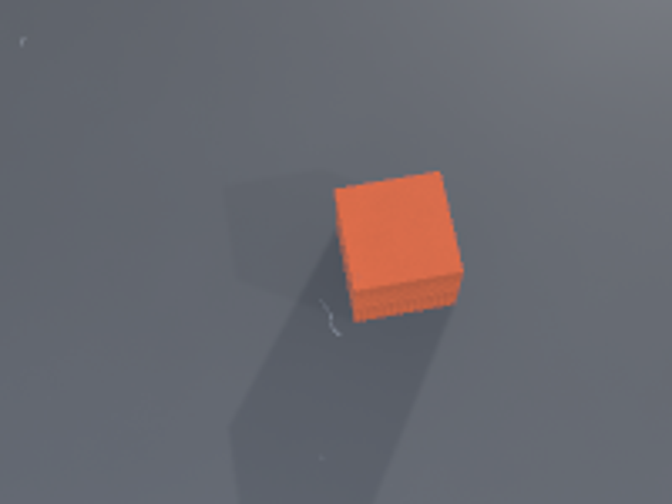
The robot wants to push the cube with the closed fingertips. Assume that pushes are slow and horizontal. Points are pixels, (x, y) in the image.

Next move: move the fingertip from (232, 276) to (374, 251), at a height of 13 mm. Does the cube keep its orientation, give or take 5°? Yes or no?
Yes

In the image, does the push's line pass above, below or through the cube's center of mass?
Through it

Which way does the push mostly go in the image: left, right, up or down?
right
